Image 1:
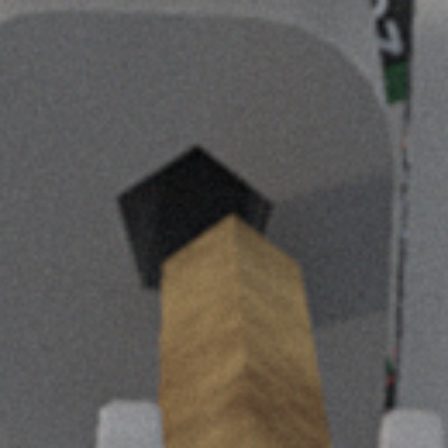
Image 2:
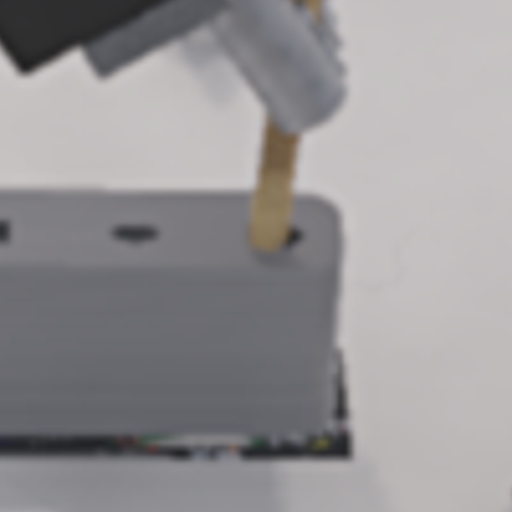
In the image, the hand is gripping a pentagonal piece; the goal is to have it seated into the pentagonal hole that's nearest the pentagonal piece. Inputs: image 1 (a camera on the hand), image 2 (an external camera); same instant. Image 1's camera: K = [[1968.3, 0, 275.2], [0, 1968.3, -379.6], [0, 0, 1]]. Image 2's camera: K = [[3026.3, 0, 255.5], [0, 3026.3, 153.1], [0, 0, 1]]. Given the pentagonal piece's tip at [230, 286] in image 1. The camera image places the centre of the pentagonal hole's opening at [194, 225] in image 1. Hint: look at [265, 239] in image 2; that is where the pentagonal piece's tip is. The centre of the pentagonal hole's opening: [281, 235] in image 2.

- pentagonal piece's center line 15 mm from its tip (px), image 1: [239, 402]
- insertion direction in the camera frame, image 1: [0.01, -0.06, 1.00]
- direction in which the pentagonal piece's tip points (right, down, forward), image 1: [-0.05, 0.00, 1.00]
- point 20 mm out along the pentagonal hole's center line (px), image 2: [287, 136]
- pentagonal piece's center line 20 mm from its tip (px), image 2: [279, 144]
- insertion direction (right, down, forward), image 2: [-0.04, 0.85, 0.52]
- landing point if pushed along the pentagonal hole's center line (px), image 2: [265, 241]
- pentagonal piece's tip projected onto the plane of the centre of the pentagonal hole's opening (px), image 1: [231, 282]
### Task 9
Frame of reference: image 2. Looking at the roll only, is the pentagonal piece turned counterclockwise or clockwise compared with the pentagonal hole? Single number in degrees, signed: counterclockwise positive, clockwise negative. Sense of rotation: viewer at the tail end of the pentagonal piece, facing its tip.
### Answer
1
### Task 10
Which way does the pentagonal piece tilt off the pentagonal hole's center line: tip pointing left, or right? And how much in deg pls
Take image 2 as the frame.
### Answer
left, 4°
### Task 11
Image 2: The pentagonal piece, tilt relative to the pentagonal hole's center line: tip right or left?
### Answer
left
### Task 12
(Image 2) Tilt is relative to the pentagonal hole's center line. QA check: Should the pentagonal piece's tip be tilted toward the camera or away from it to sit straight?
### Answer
The tip should be tilted 3° toward the camera.
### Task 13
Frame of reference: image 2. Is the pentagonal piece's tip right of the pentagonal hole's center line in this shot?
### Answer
no
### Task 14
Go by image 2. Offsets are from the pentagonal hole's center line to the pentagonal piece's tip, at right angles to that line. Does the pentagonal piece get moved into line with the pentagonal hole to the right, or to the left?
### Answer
right
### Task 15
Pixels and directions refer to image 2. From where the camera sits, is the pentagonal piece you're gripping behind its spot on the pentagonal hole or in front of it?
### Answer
In front
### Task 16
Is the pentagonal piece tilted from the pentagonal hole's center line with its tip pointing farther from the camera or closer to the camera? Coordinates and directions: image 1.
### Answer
farther
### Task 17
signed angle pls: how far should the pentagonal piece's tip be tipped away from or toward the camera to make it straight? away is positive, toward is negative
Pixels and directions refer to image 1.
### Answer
-4°
